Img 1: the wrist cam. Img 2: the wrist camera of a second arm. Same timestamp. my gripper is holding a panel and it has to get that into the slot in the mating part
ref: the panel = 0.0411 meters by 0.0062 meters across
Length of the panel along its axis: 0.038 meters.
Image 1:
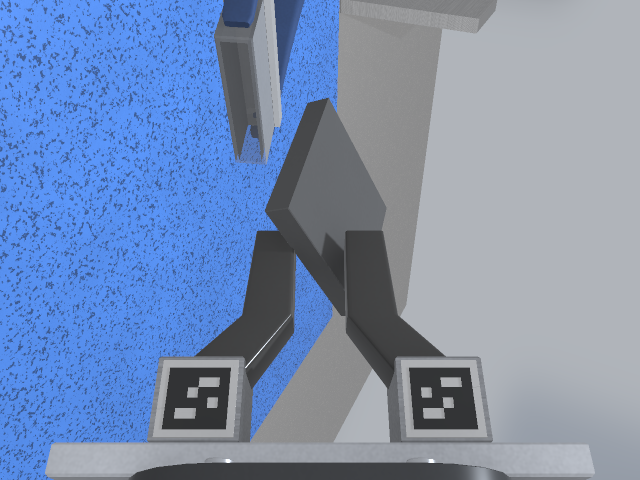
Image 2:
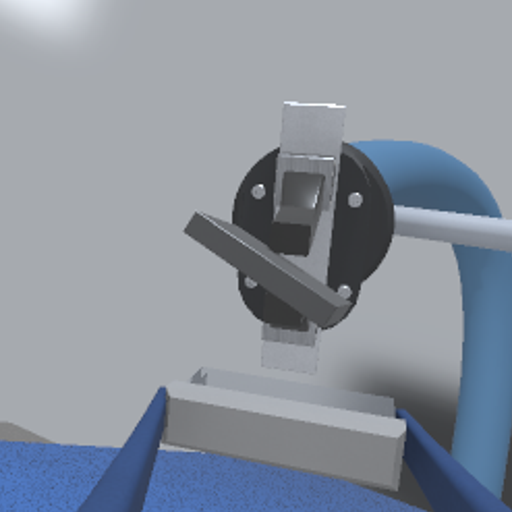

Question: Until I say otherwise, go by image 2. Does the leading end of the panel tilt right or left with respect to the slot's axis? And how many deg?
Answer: 3° left
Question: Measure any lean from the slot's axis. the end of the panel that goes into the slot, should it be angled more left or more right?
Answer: right
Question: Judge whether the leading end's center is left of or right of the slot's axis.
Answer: left
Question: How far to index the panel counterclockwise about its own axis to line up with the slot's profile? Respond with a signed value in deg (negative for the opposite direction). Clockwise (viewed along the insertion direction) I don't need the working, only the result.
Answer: -27
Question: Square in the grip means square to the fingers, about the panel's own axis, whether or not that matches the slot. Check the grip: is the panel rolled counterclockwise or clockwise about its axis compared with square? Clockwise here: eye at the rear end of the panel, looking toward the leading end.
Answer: counterclockwise
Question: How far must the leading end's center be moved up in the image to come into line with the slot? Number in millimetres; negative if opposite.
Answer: -30.3
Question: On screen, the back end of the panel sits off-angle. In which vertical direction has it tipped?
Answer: Down
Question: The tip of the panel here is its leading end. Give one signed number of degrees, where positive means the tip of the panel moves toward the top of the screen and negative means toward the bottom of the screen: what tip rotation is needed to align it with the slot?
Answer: -8
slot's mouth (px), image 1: (243, 108)
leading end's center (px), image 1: (350, 158)
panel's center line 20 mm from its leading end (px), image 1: (334, 211)
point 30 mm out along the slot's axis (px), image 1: (220, 196)
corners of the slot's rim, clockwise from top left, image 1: (219, 41), (247, 43), (261, 162), (239, 160)
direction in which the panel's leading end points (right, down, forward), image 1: [0.23, -0.76, 0.60]
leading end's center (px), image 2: (256, 267)
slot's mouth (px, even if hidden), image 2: (292, 400)
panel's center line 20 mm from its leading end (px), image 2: (274, 270)
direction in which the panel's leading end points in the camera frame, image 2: [-0.31, -0.03, -0.95]
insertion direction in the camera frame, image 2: [-0.27, 0.12, -0.96]
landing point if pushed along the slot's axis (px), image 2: (253, 269)
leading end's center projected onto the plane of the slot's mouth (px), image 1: (351, 148)
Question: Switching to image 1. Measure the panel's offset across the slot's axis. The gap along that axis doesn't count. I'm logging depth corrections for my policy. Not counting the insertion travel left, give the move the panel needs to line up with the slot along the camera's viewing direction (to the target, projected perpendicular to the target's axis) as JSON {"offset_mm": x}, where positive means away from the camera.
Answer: {"offset_mm": -7.5}
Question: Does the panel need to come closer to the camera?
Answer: Yes.
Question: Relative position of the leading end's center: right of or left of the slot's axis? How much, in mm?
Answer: 30.8 mm right
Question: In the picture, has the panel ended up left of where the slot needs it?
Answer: No
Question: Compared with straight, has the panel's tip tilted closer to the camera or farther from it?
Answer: Farther from the camera.
